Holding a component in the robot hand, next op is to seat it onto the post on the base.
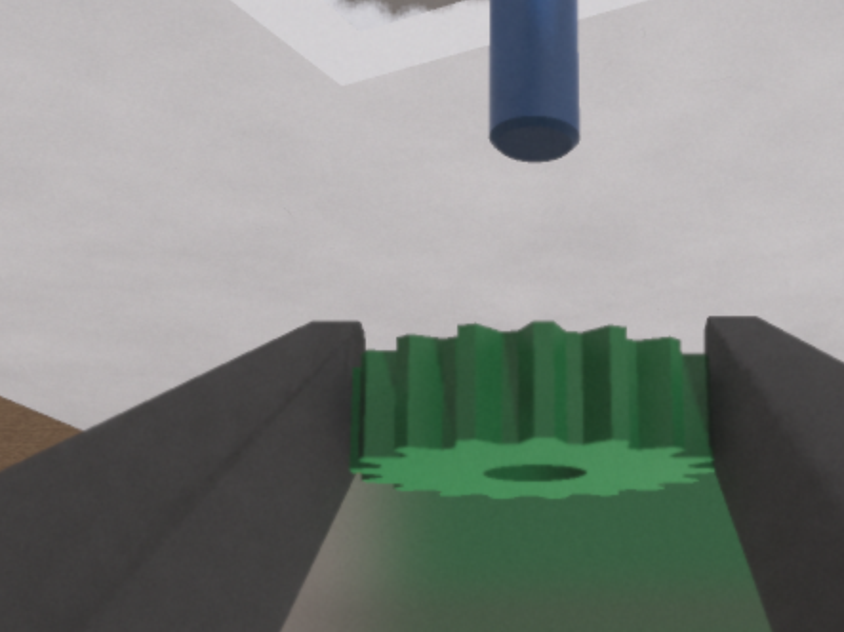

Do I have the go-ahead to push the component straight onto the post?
Yes. It's lined up and straight, so guide it straight on.
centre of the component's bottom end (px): (534, 375)
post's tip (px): (534, 145)
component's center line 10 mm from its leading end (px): (534, 450)
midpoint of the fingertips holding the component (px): (536, 378)
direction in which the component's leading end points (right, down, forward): [-0.02, -0.98, 0.21]
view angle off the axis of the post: 63°
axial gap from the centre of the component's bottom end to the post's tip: 33 mm
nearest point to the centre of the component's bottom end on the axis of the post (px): (536, 375)
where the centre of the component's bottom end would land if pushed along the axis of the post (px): (532, 144)
